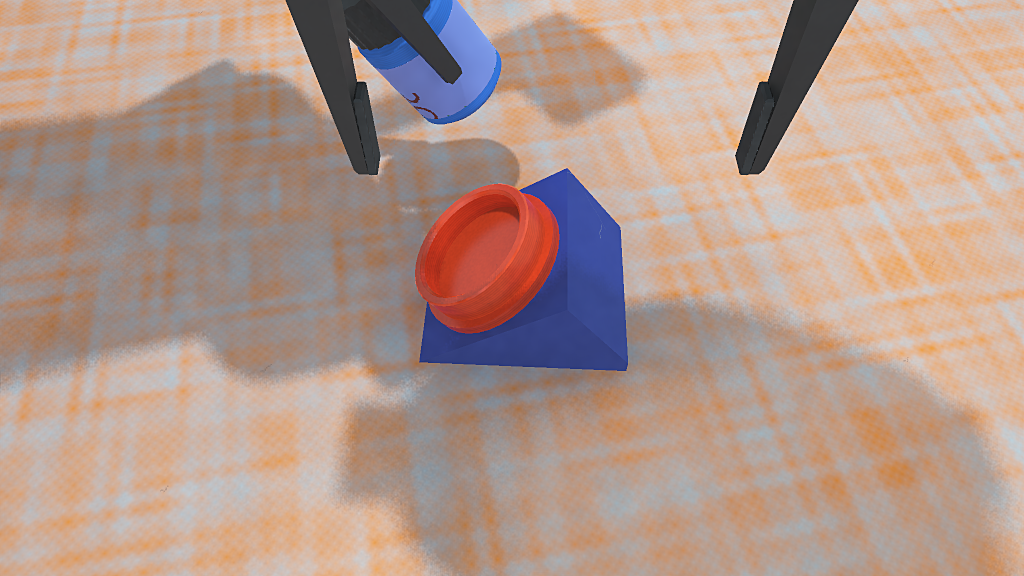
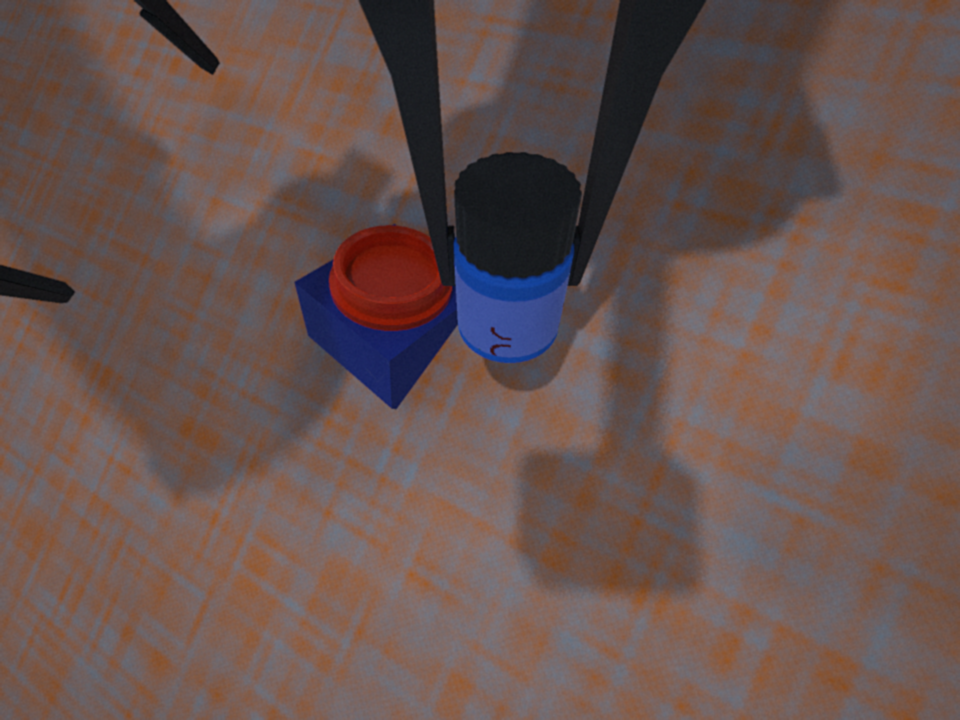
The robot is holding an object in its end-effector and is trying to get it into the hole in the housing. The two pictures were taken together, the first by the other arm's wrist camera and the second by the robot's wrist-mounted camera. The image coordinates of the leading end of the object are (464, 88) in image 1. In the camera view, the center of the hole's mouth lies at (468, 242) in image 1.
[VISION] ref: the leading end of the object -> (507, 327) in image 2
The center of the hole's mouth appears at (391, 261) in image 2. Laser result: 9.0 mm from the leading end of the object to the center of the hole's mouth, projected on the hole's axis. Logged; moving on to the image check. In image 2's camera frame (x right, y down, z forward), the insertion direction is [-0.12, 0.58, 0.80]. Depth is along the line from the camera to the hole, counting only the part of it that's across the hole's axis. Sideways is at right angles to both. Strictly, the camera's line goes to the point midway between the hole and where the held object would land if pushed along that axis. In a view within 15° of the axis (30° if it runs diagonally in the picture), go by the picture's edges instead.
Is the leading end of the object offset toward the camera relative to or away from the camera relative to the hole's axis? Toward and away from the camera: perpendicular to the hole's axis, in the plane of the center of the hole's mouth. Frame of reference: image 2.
toward
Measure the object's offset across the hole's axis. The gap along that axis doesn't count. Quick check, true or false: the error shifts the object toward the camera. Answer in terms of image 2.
True
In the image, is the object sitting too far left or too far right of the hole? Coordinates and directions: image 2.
Right
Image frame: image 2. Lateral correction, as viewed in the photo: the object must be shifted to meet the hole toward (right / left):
Left
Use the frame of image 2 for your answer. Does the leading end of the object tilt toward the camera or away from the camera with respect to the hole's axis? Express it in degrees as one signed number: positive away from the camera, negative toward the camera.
0
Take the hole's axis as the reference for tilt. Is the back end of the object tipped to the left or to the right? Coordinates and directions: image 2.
left
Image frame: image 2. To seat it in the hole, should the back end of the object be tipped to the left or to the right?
right
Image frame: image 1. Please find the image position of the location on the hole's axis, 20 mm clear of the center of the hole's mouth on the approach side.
(411, 193)
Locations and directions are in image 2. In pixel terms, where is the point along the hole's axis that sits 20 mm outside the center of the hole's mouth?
(389, 205)
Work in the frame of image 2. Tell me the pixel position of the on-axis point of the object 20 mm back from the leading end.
(511, 270)
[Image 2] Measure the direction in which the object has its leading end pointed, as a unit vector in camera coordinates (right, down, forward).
[0.00, 0.59, 0.81]
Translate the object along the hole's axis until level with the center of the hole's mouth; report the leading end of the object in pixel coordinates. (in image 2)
(502, 348)
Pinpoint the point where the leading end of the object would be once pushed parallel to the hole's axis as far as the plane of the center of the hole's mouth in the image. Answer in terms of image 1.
(485, 111)
